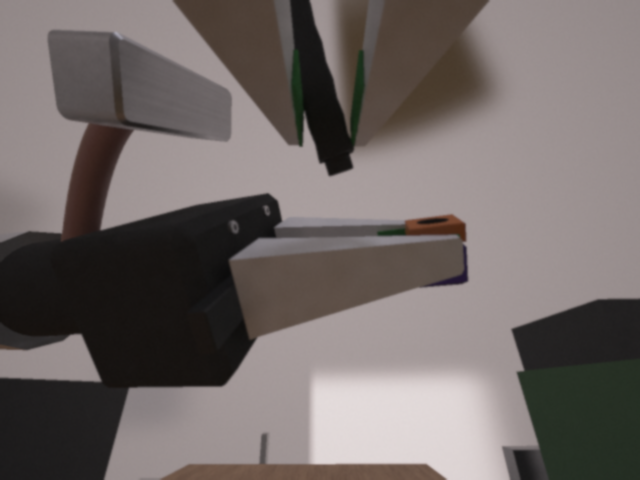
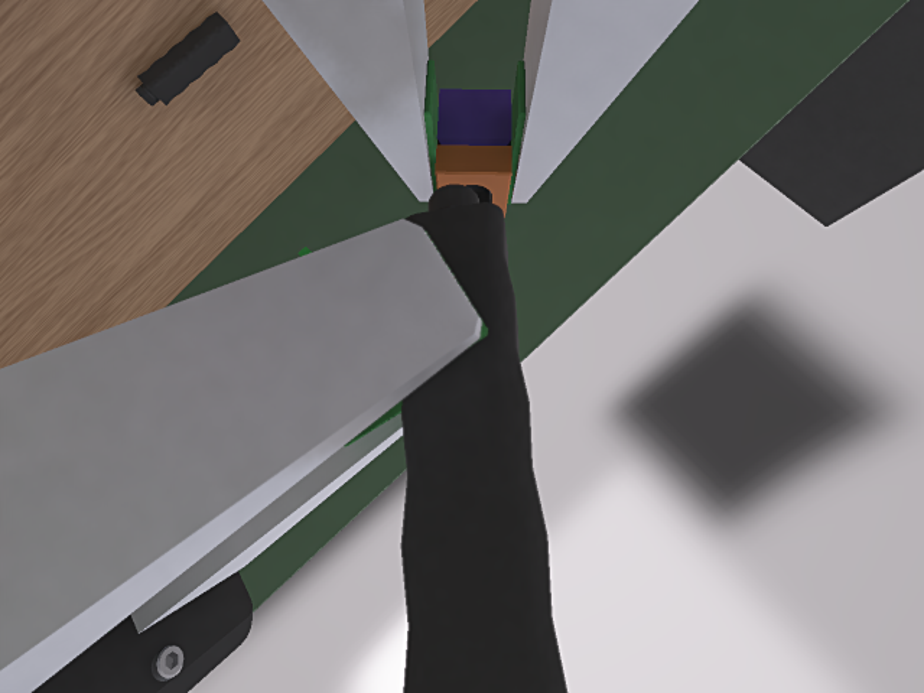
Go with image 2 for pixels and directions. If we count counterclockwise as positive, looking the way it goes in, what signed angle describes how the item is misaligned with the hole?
8.5°
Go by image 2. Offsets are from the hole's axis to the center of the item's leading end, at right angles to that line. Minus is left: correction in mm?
3.0 mm
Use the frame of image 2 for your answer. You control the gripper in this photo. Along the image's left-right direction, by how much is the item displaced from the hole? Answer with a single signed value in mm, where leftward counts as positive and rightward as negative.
+3.0 mm
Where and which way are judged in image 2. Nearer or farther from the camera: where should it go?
farther
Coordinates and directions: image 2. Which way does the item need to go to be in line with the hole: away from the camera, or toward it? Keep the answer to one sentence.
It needs to go away from the camera.
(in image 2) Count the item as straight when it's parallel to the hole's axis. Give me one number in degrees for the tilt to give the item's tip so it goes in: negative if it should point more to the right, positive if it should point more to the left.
-4.9°
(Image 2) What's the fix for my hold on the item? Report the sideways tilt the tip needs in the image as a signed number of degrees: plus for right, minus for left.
4.9°
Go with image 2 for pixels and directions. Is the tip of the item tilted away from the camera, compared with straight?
Yes
